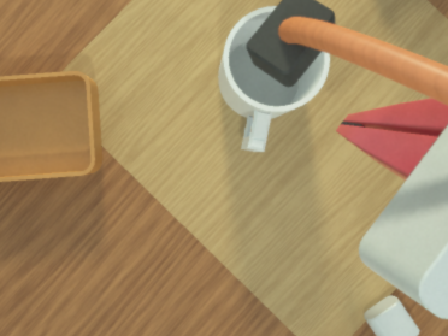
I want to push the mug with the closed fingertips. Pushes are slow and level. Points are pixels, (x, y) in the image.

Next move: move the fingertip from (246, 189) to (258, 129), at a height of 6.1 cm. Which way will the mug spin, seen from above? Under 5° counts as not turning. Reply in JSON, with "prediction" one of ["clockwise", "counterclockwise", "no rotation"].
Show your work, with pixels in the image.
In the image, it goes mostly up.
The center of mass is at (265, 78). Projected to the push's height, it's at (268, 74).
The push's line passes through the center of mass.
Pushing up, through the center of mass, slides it with almost no turn.
Answer: {"prediction": "no rotation"}
